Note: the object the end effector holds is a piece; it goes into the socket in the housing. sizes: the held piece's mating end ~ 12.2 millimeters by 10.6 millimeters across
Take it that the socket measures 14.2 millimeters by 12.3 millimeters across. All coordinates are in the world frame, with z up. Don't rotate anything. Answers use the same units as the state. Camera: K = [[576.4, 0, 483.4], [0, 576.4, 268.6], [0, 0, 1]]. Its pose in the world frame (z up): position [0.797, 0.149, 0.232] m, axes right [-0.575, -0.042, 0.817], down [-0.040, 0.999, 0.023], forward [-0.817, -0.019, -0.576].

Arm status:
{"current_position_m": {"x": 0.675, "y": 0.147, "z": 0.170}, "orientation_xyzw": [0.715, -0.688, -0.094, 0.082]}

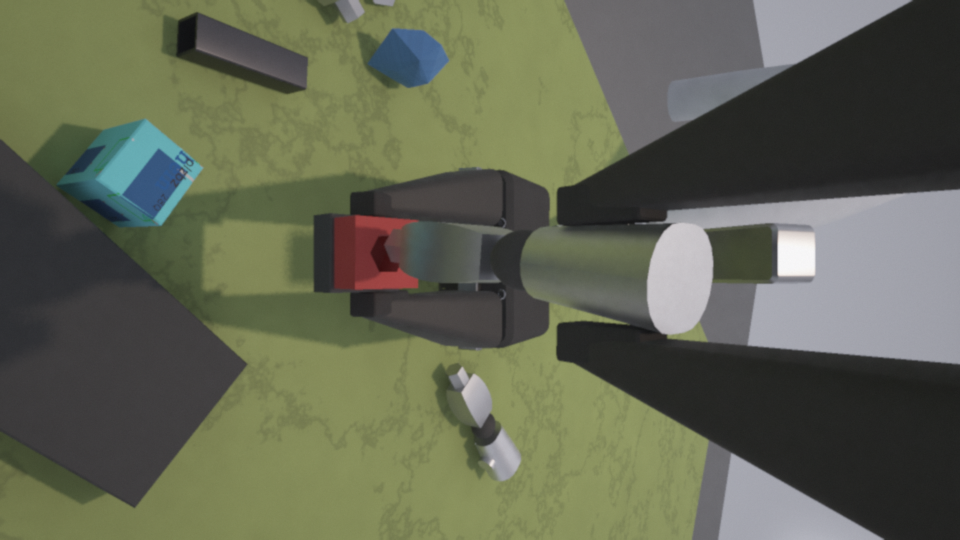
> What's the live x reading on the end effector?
0.675
